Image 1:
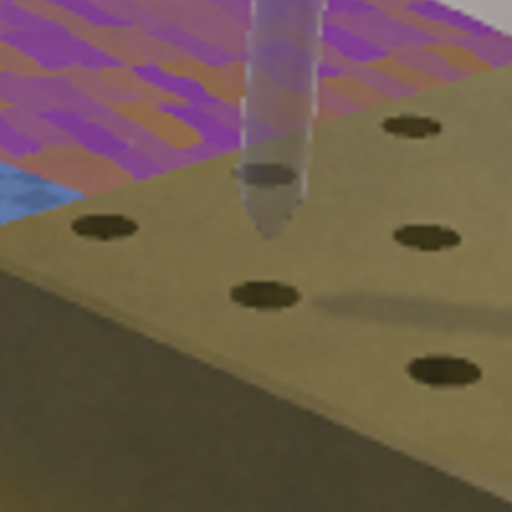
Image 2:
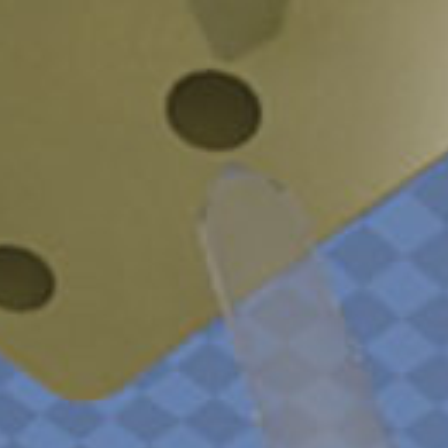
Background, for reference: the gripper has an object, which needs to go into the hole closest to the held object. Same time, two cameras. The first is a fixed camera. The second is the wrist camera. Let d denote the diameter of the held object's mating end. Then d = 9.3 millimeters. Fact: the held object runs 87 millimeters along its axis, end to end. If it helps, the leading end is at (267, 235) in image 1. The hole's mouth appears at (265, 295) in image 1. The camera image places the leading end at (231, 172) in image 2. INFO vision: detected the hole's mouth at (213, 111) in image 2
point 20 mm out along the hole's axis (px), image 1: (270, 160)
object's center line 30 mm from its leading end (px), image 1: (282, 61)
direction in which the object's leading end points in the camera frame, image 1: [-0.01, 0.73, 0.69]
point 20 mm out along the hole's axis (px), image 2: (180, 231)
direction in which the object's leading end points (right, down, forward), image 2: [-0.30, -0.70, 0.65]
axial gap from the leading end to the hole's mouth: 10.4 mm
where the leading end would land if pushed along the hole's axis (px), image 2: (245, 113)
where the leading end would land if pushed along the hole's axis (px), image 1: (264, 304)
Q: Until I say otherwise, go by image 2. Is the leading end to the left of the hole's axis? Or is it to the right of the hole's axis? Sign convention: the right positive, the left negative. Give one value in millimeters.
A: 3.2
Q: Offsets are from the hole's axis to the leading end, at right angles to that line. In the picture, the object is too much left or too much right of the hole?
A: Too much right
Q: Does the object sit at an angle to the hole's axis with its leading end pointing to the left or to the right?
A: left
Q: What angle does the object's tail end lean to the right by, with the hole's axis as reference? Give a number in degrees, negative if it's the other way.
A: 18
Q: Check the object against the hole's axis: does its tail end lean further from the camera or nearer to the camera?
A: nearer
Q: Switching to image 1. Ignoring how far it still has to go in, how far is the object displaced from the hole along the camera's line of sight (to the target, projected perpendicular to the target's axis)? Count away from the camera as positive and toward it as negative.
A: -3.3 mm
